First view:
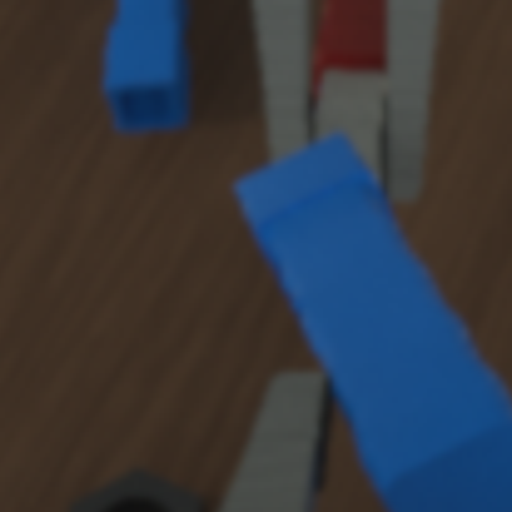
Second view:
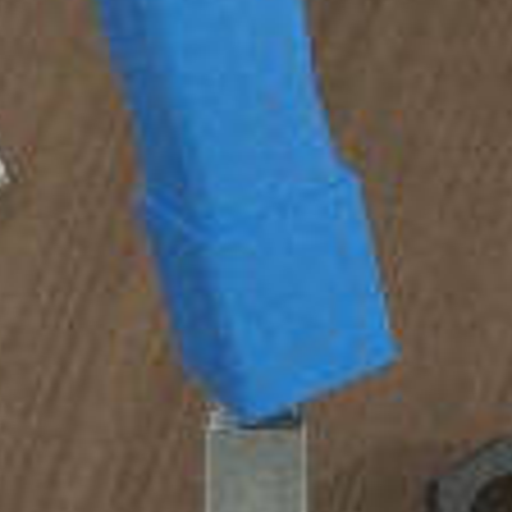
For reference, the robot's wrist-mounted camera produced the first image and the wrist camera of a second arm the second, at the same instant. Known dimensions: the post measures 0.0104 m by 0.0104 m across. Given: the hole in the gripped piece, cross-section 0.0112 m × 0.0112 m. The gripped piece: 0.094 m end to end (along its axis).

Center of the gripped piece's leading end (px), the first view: [314, 207]
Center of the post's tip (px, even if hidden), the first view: [339, 223]
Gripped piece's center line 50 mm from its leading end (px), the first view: [384, 336]
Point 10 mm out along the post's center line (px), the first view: [335, 255]
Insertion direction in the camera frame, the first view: [-0.01, -0.44, 0.90]
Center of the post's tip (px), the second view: [256, 393]
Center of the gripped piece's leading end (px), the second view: [287, 363]
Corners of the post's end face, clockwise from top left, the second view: [214, 379], [297, 379], [299, 408], [212, 408]
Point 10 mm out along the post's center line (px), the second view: [256, 299]
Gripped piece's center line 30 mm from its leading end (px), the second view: [215, 76]
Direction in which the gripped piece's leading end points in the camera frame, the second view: [0.23, 0.85, 0.48]
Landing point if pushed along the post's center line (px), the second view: [287, 409]
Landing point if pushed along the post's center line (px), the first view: [316, 192]
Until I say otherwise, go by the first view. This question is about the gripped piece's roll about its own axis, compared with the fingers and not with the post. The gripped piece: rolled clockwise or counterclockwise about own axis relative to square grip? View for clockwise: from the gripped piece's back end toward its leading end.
Counterclockwise
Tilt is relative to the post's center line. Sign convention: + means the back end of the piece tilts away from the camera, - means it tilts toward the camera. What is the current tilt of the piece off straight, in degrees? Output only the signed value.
-10
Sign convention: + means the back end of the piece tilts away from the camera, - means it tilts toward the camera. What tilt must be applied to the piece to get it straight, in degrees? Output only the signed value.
+10
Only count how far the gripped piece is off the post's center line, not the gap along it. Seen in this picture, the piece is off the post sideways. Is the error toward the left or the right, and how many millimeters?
Toward the left, 3.8 mm
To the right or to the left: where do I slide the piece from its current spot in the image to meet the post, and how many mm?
To the right, 3.8 mm
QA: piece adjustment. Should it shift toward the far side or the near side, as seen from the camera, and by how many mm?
Far side, 4.2 mm
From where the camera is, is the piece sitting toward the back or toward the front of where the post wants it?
front
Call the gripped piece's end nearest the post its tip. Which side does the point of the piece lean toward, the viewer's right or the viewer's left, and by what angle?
The viewer's left, 12°
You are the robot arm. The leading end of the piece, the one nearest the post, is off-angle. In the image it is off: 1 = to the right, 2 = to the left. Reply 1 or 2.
2
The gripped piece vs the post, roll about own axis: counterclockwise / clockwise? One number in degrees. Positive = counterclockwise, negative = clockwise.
24
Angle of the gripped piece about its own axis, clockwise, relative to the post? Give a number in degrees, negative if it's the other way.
-24
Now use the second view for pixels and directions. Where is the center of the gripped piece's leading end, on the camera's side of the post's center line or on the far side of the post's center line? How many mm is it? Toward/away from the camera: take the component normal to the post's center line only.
Camera's side, 4.6 mm
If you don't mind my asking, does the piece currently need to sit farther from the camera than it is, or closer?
farther
